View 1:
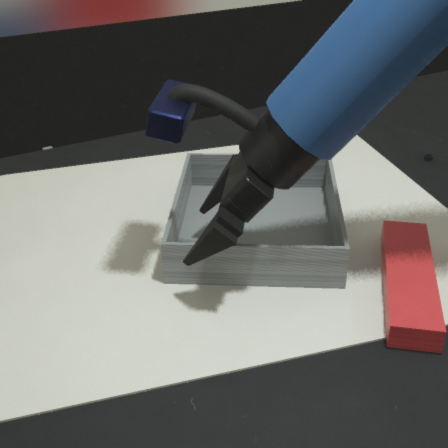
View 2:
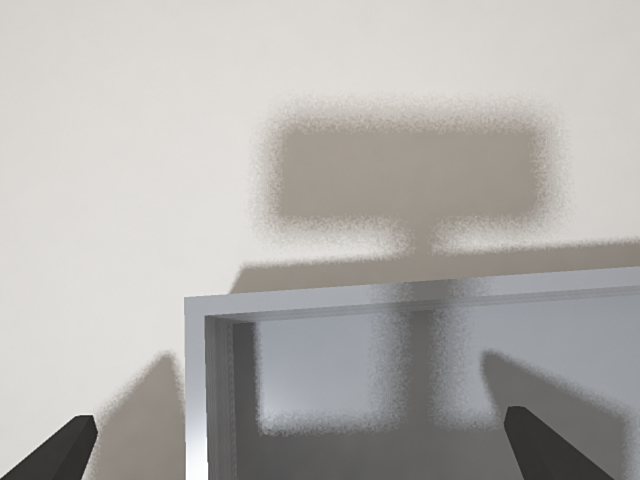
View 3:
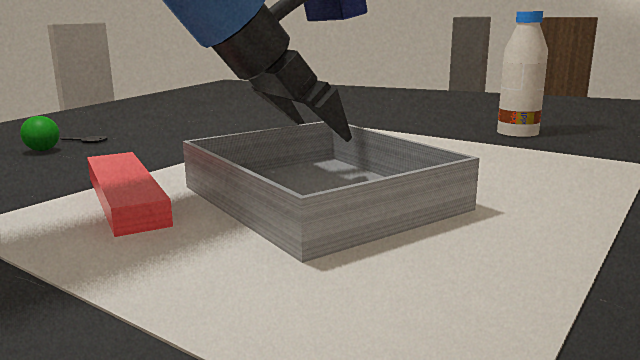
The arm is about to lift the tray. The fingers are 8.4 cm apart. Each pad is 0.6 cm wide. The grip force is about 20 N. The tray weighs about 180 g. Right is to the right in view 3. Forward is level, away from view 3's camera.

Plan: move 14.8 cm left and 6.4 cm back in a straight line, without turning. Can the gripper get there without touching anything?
No.
